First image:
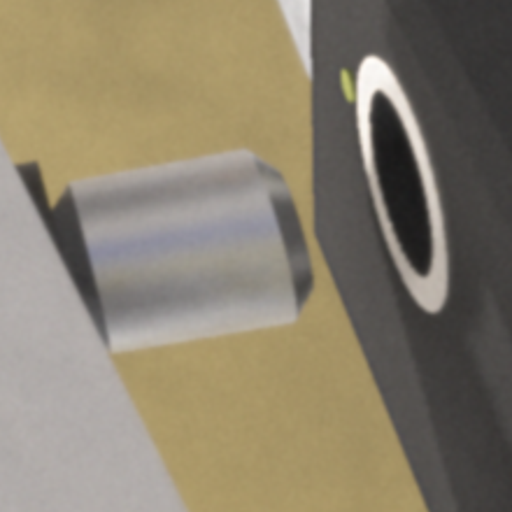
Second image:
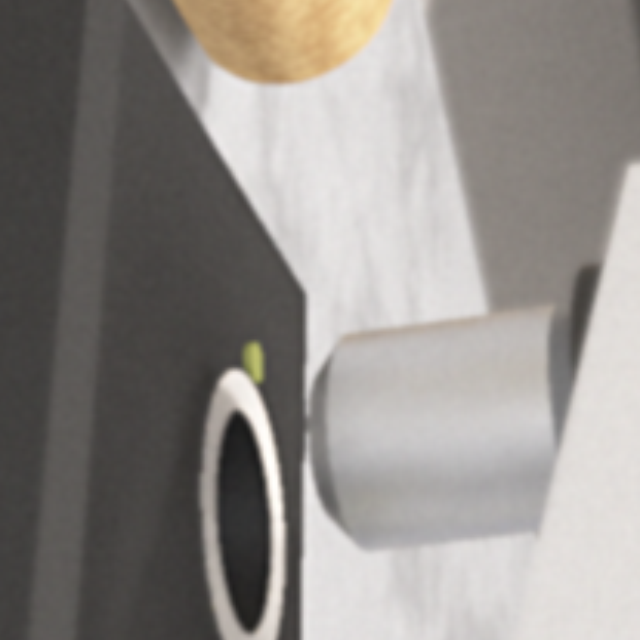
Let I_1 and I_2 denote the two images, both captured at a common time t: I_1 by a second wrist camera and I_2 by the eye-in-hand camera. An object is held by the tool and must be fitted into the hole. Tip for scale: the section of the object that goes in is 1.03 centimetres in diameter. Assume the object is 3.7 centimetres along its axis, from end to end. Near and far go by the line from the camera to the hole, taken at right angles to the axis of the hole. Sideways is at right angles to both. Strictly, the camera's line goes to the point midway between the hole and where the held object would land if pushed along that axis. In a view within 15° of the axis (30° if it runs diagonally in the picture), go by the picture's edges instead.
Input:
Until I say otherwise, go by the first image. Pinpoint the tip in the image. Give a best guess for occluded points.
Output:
[294, 229]
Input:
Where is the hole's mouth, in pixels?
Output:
[400, 181]
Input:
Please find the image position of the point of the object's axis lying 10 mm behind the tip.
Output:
[129, 259]
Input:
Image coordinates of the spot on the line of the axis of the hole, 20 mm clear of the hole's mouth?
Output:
[55, 223]
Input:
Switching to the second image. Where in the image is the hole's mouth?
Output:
[244, 519]
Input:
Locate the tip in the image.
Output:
[330, 444]
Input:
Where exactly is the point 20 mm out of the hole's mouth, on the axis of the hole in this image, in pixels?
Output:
[632, 476]
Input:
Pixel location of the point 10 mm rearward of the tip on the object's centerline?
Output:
[525, 419]
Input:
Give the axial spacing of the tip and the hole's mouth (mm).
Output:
6
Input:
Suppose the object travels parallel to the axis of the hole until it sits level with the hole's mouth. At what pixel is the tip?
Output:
[219, 457]
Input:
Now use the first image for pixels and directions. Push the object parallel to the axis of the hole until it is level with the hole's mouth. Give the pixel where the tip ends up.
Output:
[390, 218]
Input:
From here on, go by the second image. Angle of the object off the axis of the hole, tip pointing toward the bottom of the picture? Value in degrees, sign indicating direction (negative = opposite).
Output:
1
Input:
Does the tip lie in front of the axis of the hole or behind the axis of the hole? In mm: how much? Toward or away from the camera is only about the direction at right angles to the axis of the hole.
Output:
4 mm in front
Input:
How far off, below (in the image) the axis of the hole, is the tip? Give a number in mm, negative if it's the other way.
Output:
-3
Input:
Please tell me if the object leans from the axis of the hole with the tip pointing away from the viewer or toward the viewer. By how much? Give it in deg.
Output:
4 degrees away
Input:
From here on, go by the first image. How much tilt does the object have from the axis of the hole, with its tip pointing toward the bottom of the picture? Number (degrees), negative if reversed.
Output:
-3
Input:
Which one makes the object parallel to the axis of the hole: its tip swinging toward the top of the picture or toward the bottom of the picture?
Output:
Down
